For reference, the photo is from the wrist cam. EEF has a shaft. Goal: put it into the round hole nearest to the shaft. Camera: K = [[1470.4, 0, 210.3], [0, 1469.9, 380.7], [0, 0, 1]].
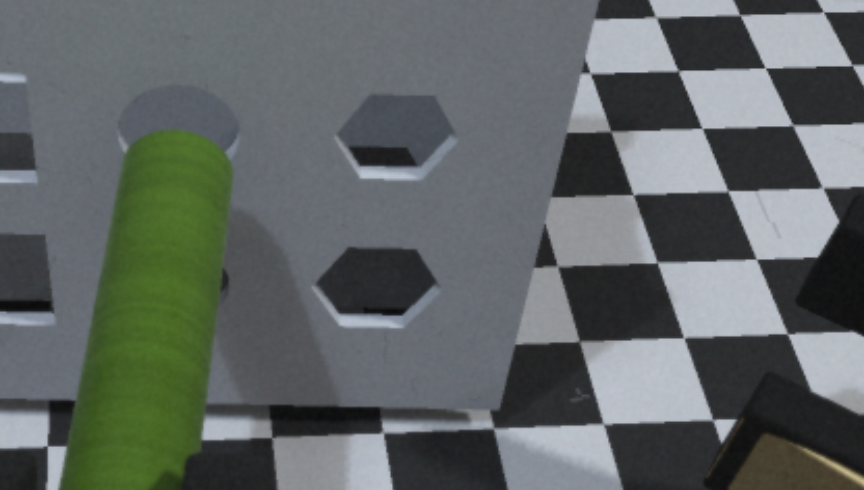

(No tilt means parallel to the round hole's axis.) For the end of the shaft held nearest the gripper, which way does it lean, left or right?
left
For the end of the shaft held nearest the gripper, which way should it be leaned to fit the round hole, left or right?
right
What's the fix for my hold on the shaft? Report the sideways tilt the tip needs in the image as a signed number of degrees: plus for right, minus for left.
-3.8°
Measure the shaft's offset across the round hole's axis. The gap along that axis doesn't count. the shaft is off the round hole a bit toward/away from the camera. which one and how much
away, 0.7 mm
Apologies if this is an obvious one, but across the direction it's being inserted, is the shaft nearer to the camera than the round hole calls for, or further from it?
further
